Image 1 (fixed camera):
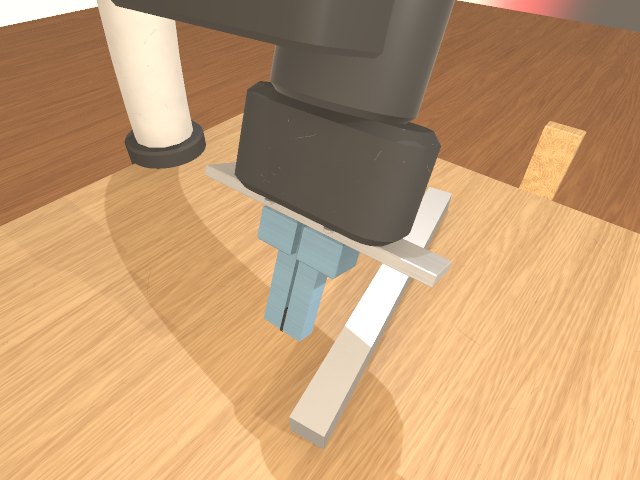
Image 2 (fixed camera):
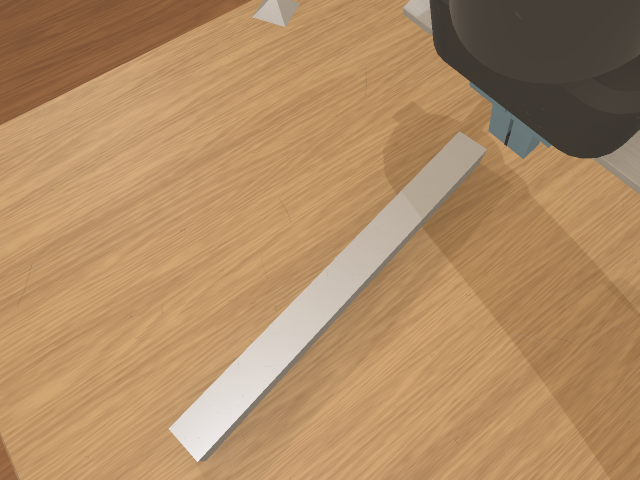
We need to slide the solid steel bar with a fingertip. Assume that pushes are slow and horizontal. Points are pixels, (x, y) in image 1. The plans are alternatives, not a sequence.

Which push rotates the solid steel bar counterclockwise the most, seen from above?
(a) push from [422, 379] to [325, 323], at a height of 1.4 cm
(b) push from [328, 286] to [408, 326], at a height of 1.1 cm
(b)
